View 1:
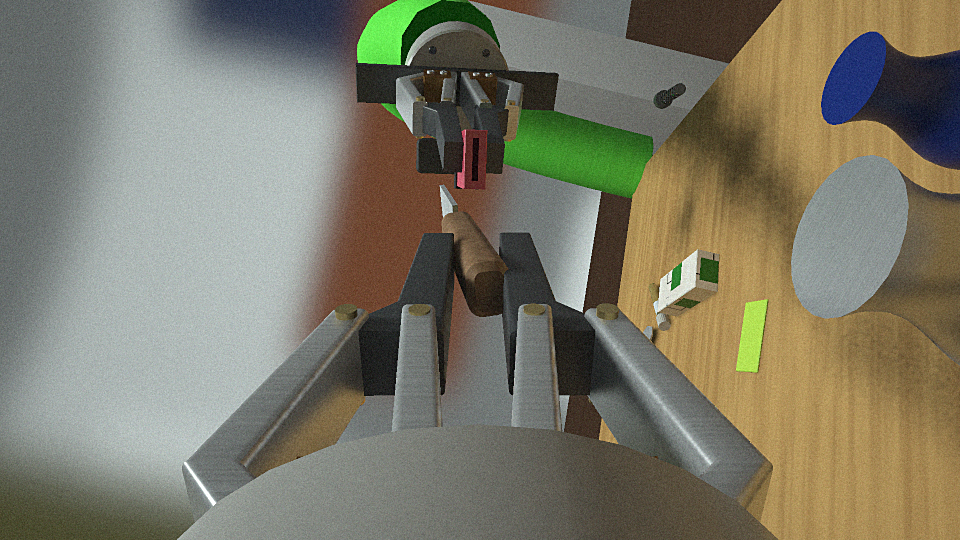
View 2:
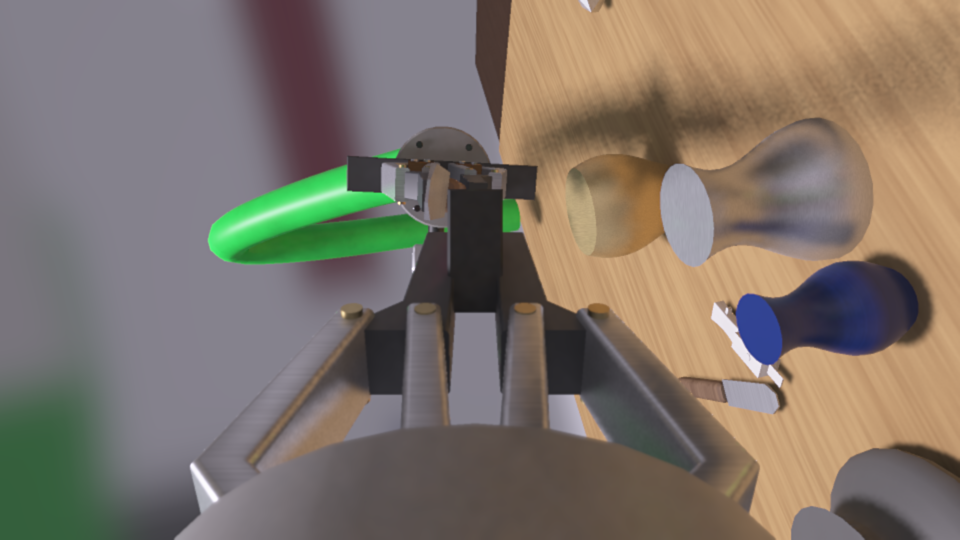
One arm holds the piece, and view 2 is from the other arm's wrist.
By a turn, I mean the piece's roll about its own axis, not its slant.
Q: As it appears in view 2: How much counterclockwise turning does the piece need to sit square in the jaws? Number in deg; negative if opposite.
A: 5
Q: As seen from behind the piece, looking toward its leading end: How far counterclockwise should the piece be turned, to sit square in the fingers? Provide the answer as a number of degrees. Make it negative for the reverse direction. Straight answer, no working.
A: -5
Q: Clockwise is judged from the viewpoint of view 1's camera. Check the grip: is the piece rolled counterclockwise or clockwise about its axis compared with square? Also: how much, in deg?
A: Counterclockwise, 5°
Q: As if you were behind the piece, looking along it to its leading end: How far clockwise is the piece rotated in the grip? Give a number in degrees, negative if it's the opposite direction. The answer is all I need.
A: -5
